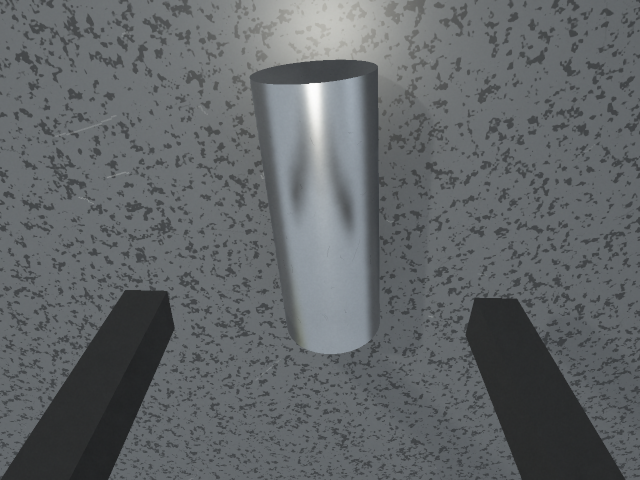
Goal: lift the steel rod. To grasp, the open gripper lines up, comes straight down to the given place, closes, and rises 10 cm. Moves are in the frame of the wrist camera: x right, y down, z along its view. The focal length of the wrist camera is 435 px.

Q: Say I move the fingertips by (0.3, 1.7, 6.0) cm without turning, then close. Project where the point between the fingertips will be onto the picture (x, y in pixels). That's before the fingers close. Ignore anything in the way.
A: (326, 329)

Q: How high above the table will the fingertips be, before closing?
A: 1.6 cm

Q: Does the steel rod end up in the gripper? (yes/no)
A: no

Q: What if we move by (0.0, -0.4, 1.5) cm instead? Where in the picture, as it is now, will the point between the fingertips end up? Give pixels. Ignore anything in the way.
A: (319, 292)

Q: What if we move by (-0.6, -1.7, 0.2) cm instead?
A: (298, 252)

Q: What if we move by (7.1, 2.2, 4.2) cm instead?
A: (503, 350)

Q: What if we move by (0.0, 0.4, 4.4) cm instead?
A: (320, 305)

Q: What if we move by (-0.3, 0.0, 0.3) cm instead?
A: (311, 310)

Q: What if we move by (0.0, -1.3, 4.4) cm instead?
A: (320, 260)

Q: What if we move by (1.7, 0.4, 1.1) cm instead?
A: (374, 321)

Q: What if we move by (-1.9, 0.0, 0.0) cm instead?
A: (255, 312)
